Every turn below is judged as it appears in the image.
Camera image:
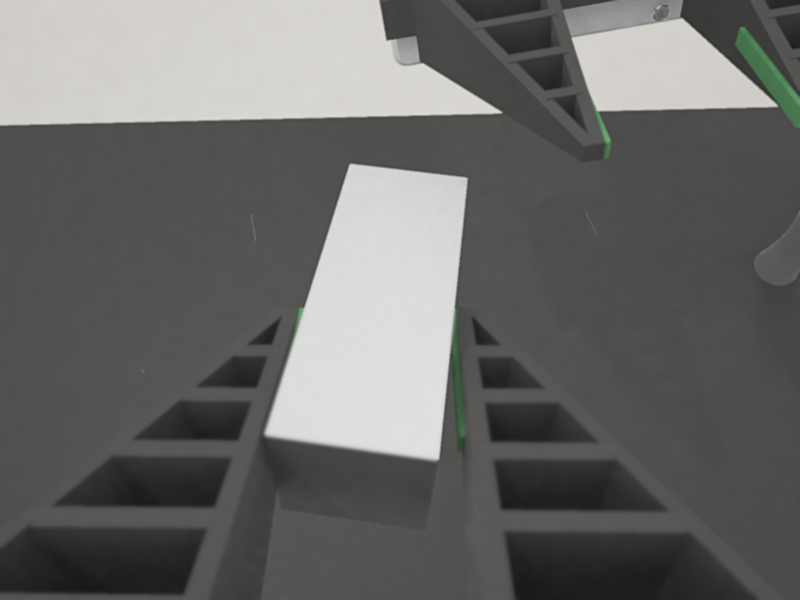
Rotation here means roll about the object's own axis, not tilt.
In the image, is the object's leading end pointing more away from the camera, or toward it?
away
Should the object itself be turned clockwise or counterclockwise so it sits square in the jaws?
counterclockwise
